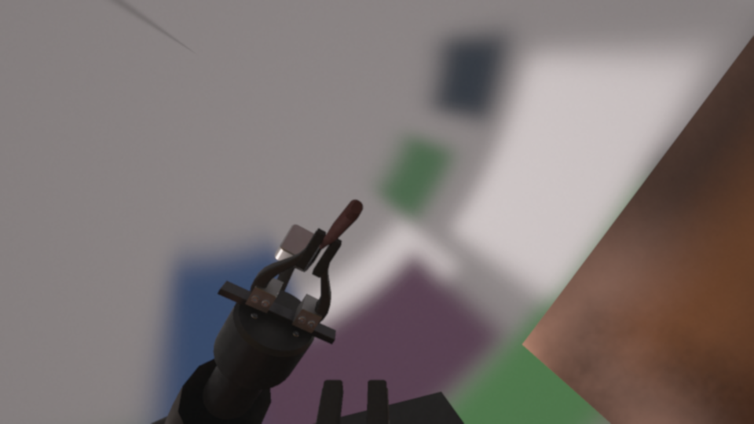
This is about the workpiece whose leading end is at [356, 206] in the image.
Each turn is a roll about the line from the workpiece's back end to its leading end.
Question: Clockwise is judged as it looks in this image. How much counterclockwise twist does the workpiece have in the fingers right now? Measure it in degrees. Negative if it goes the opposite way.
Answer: -4

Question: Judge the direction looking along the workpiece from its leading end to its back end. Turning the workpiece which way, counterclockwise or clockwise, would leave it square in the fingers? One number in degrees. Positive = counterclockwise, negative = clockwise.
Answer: 4

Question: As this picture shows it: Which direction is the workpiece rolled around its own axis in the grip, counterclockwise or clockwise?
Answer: Clockwise

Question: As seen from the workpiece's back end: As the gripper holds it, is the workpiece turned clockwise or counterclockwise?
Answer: Counterclockwise
